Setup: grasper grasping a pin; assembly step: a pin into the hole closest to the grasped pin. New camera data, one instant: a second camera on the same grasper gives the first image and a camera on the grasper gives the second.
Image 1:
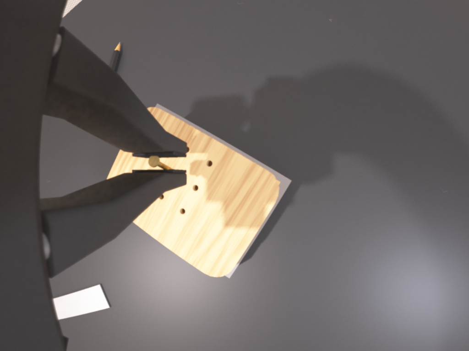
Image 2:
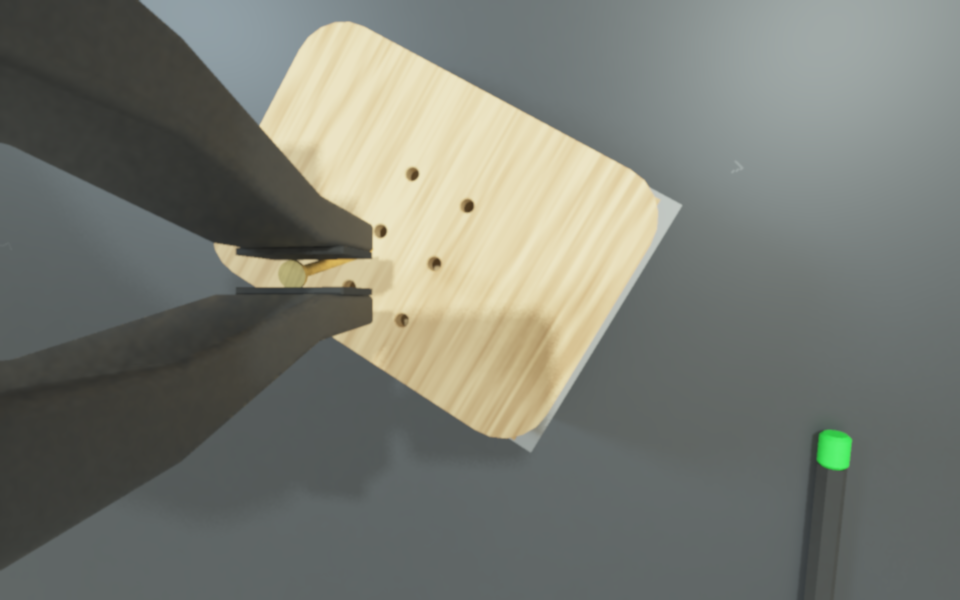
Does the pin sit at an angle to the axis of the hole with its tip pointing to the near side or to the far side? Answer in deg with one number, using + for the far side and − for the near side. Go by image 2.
3
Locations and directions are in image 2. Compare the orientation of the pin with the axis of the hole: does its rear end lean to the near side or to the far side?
near side
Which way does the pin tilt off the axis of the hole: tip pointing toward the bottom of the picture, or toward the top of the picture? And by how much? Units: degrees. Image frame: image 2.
up, 11 degrees
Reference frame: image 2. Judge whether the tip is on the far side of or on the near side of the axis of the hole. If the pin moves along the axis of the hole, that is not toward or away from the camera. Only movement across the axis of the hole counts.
near side
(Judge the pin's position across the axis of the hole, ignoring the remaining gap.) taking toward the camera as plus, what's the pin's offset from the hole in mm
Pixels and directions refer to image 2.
+3 mm
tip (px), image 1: (186, 179)
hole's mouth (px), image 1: (195, 187)
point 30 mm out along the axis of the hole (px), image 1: (174, 190)
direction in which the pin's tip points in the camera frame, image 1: [0.19, 0.21, 0.96]
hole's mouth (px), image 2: (380, 231)
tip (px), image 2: (373, 248)
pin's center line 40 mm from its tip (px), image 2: (291, 275)
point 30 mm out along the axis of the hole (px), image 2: (328, 214)
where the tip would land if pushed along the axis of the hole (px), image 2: (386, 251)
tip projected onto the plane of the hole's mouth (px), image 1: (192, 178)
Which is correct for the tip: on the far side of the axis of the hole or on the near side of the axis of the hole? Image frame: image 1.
far side
